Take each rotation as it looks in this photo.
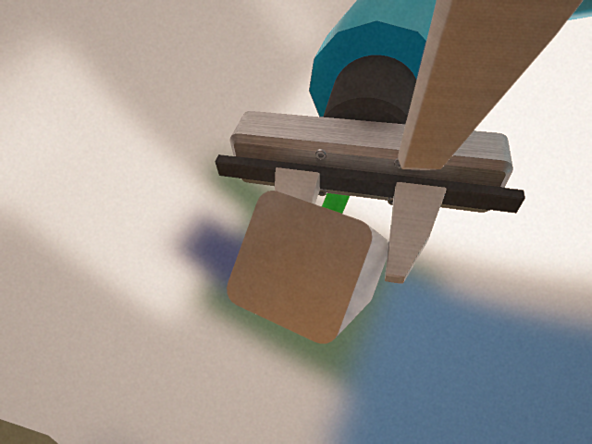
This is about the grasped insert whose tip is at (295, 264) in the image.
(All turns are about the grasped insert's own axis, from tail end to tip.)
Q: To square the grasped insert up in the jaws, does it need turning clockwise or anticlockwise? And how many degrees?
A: 12° anticlockwise
